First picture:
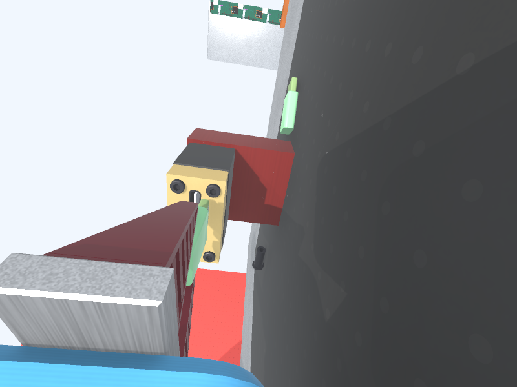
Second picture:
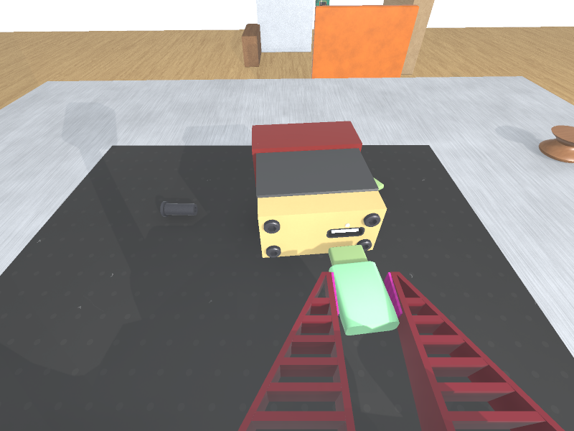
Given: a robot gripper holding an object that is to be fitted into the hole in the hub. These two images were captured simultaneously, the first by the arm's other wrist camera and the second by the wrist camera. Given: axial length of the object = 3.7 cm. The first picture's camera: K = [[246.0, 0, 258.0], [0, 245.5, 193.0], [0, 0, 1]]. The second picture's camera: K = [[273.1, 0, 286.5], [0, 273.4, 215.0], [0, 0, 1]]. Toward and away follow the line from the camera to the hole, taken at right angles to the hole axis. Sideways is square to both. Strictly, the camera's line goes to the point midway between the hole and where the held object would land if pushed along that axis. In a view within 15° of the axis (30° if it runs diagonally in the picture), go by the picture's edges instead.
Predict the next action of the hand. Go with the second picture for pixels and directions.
Tilt the object's rear end 2.2° to the left, pivoting on its leading end. Shift the object 0.24 cm to the right and 0.53 cm nearer to the camera. Then push it straight in.
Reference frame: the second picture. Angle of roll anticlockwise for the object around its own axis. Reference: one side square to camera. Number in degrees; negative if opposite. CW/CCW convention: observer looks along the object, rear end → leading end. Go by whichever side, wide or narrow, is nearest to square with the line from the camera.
-19.8
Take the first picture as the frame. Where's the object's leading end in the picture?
(204, 212)
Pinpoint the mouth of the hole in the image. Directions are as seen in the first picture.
(194, 205)
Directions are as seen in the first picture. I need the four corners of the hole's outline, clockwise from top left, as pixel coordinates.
(190, 191), (199, 192), (198, 218), (189, 217)
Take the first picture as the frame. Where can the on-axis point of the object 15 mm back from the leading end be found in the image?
(197, 230)
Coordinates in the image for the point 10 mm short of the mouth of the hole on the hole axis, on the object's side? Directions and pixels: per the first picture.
(189, 216)
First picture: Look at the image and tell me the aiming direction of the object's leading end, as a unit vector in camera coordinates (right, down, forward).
[0.02, -0.46, 0.89]
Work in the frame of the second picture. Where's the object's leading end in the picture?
(344, 248)
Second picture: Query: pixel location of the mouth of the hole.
(345, 232)
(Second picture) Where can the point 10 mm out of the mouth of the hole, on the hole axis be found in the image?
(351, 250)
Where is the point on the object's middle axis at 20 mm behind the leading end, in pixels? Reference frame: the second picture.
(358, 287)
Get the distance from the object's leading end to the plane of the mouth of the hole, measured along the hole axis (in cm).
0.45
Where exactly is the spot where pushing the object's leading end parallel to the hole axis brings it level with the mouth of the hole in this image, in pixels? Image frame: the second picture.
(342, 240)
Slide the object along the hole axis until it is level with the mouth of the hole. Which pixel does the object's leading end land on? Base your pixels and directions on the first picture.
(206, 207)
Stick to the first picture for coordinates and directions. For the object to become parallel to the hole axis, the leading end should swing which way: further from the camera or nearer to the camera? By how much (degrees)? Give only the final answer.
1.5° nearer
